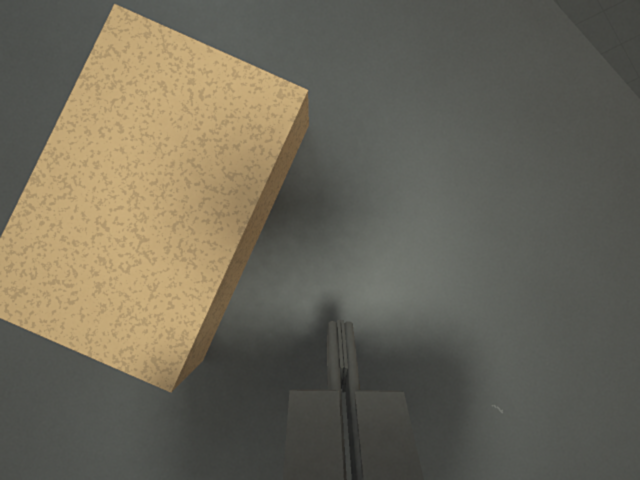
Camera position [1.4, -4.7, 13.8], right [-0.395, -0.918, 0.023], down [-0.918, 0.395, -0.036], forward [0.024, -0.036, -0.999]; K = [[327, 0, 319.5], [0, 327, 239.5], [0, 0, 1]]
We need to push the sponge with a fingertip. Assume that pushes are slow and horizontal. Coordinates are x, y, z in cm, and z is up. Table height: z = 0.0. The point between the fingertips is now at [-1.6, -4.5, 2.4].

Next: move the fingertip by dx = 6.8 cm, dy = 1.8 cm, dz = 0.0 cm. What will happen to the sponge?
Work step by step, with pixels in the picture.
The push goes from [339, 332] to [214, 173].
In the picture, it goes mostly up.
The center of mass is at [163, 201]. Projected to the push's height, it's at [152, 197].
The push's line passes right of the center of mass.
Pushing up, right of the center of mass, turns it counterclockwise.
Answer: It slides, and turns counterclockwise by about 20° (seen from above).
